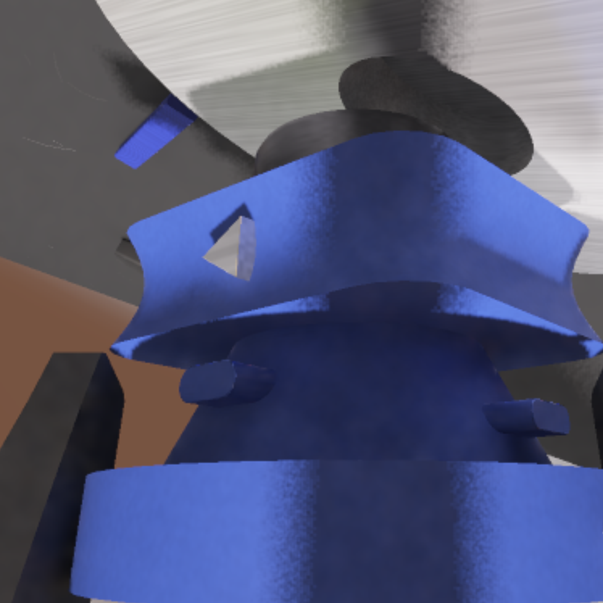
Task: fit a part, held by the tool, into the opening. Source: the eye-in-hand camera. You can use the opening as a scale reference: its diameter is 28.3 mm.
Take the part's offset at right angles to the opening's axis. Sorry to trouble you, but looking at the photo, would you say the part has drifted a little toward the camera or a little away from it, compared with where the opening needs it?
away
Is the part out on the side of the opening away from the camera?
Yes
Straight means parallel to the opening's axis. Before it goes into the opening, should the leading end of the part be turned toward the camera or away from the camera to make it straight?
toward
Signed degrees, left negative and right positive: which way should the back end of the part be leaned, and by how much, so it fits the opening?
-23°
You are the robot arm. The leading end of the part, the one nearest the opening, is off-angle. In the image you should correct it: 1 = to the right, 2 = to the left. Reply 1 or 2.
1
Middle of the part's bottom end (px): [357, 157]
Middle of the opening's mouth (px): [432, 123]
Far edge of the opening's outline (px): [411, 161]
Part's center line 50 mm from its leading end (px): [357, 579]
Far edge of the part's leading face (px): [346, 195]
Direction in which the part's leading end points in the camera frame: [0.00, -0.89, 0.46]
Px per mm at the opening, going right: 7.3
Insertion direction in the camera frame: [0.40, -0.82, 0.42]
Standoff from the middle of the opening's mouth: 8 mm
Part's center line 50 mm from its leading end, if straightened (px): [176, 536]
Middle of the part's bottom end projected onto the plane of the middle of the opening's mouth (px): [380, 110]
